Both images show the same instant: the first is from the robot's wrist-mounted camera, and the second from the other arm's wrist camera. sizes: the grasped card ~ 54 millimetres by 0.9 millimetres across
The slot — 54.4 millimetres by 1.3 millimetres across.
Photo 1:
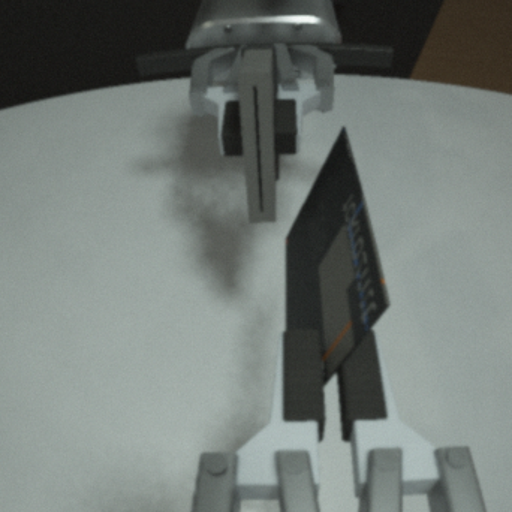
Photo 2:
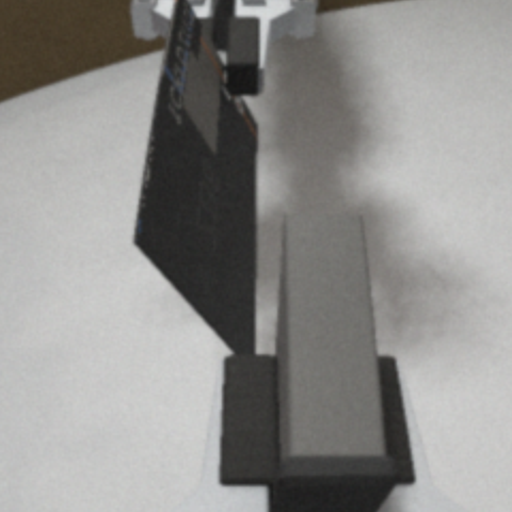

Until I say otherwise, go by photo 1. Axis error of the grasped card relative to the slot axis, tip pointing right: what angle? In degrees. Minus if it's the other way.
0
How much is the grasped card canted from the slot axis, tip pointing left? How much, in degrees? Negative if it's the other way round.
0
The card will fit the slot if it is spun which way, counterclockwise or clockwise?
counterclockwise
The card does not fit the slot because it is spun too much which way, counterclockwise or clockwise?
clockwise
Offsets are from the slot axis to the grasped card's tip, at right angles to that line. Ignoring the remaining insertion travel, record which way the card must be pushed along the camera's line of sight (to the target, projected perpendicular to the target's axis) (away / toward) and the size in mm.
Toward, 10 mm
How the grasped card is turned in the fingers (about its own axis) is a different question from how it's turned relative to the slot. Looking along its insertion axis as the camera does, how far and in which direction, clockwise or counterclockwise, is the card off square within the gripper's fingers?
It's 22° clockwise off square in the fingers.
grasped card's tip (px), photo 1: (312, 186)
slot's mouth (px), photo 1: (258, 153)
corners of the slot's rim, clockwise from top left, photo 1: (253, 88), (257, 88), (263, 210), (260, 210)
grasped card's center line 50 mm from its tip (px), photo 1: (321, 276)
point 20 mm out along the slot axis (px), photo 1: (256, 179)
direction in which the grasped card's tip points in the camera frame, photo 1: [0.00, -0.79, 0.61]
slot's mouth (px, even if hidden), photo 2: (307, 328)
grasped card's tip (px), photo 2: (203, 319)
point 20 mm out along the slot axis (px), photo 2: (303, 241)
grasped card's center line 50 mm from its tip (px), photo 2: (214, 145)
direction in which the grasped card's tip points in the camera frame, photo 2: [-0.01, 0.90, -0.43]
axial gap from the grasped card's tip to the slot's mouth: 8 mm
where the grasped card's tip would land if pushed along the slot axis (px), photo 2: (201, 354)
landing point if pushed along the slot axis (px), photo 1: (311, 176)
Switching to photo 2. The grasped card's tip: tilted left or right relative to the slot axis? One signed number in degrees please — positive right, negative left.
0
